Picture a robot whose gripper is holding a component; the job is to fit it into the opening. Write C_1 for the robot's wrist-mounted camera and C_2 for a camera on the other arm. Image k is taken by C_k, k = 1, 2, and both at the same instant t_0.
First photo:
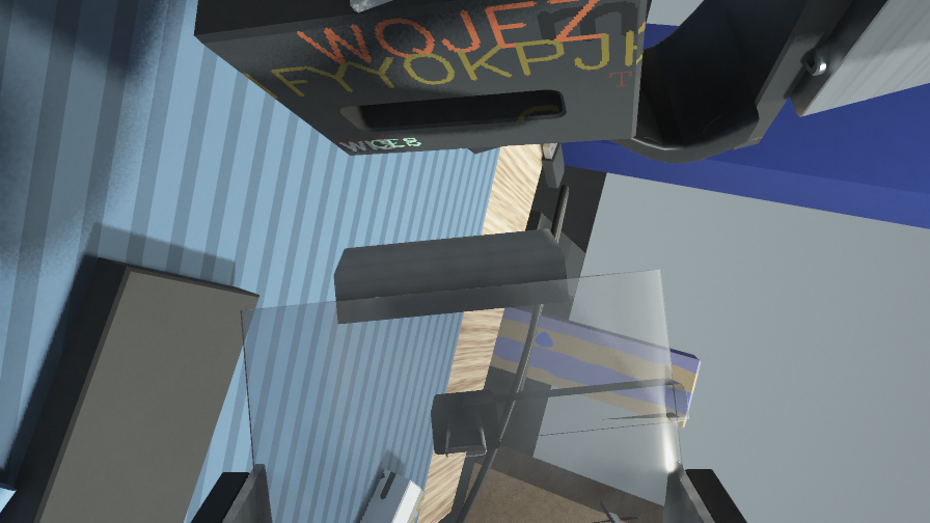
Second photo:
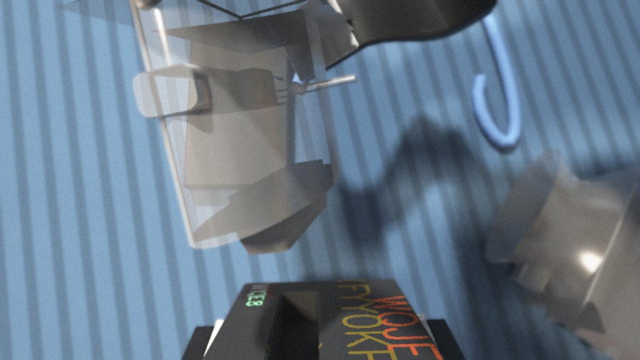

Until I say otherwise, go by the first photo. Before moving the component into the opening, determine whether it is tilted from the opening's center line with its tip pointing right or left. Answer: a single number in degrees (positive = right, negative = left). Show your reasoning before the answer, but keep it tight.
Tip at (447, 240)
30 mm back along its center line: (468, 458)
If it were straight, that would be at (437, 466)
The difference has a component of 31.3 px right
At about 7.51 px/mm, that's 31.3 / 7.51 = 4.2 mm
Its rear end leans asin(4.2 / 30) = 8° that way, so its tip points left
So: -8

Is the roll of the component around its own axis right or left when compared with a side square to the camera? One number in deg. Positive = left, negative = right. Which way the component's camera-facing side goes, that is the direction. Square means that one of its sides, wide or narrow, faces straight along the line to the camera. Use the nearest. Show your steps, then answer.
Across its tip, its midline runs from (347, 250) to (546, 230)
Square to the camera, that would run from (347, 250) to (546, 231)
So it's rolled about 1° left
So: 1

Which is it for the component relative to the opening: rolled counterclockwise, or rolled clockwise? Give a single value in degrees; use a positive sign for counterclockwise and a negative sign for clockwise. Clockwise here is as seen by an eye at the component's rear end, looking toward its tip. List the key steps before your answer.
Across its tip, its midline runs from (347, 250) to (546, 230)
Matched to the opening, that would run from (356, 251) to (546, 228)
So it's rolled about 16° clockwise
So: -16

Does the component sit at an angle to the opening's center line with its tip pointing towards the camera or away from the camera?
towards
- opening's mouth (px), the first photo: (451, 112)
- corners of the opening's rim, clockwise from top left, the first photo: (339, 109), (558, 90), (564, 116), (364, 131)
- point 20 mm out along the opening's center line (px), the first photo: (445, 249)
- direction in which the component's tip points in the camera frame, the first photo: [-0.10, -0.99, 0.04]
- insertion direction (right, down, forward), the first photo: [0.04, -0.99, 0.16]
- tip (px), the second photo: (293, 225)
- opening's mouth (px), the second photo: (296, 321)
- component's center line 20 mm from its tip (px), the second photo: (272, 120)
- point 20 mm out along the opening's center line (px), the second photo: (293, 218)
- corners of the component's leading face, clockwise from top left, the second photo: (245, 255), (297, 207), (328, 203), (287, 251)
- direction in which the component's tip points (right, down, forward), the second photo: [0.18, 0.97, 0.17]
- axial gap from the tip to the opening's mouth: 18.7 mm
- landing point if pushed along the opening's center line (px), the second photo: (296, 321)
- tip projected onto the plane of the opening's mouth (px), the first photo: (452, 112)

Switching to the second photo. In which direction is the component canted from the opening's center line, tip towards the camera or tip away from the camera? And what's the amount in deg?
5° away

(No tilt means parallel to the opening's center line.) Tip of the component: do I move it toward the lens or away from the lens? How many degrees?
Toward the lens, 5°
